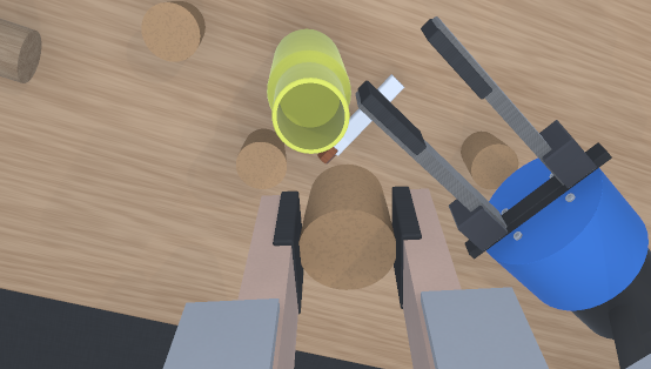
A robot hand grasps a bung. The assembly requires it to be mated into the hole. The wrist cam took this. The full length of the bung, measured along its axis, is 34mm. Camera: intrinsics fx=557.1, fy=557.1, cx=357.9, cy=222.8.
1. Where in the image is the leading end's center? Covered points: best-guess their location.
(346, 196)
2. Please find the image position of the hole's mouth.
(310, 117)
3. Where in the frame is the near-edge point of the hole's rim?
(306, 83)
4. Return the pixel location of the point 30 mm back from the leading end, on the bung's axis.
(347, 244)
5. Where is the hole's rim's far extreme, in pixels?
(315, 149)
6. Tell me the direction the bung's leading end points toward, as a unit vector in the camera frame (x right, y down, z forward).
[-0.03, -0.54, 0.84]
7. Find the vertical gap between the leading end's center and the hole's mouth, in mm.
54.3 mm
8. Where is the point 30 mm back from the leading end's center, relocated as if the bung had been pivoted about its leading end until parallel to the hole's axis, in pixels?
(353, 235)
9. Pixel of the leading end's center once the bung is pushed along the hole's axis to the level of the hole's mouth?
(337, 148)
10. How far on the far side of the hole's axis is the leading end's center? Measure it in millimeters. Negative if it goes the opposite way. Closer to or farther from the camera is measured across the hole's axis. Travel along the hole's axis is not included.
15.8
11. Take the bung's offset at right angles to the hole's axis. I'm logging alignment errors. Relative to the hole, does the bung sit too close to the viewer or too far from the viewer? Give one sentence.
It sits too far from the viewer.
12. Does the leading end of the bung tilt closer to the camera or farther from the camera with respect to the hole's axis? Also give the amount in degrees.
closer, 6 degrees
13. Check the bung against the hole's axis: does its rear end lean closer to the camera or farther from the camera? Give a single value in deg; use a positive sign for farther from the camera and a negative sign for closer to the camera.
6
